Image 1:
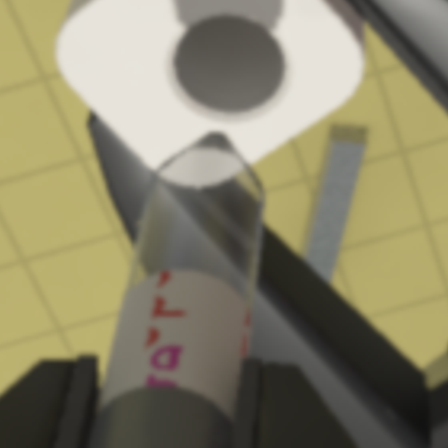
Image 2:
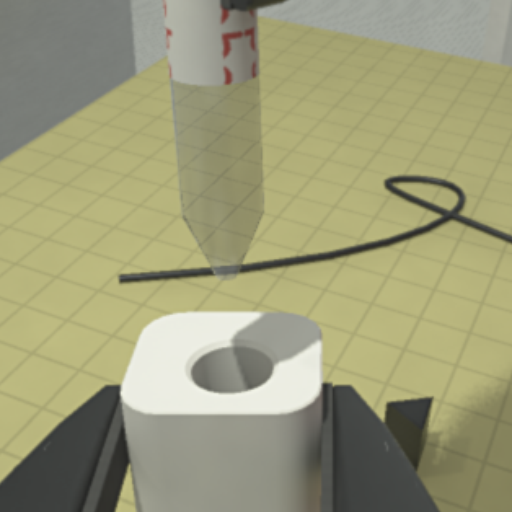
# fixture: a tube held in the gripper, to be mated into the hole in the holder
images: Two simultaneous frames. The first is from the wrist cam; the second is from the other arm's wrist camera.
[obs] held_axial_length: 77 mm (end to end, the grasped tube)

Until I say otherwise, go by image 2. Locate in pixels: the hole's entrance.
(232, 365)
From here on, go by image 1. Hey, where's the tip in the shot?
(216, 142)
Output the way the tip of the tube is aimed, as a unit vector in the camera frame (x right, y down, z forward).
[0.02, -0.49, 0.87]
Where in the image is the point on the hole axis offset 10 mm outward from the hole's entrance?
(222, 103)
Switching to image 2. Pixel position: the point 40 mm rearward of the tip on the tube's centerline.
(214, 64)
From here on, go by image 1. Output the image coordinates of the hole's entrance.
(228, 68)
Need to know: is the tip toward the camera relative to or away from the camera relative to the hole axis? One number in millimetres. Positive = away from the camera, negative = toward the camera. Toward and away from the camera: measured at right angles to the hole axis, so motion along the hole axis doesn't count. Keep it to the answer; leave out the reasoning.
0.0
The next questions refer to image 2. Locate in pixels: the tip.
(226, 275)
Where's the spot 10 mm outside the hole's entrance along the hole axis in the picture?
(229, 321)
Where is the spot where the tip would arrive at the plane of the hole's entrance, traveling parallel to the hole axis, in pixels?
(232, 365)
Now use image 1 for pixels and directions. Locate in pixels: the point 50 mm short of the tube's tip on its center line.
(173, 390)
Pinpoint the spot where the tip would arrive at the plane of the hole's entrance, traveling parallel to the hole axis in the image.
(228, 68)
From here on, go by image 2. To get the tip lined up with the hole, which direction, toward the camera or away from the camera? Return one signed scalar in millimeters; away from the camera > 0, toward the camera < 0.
0.0
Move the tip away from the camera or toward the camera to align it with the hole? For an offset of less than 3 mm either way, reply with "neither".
neither
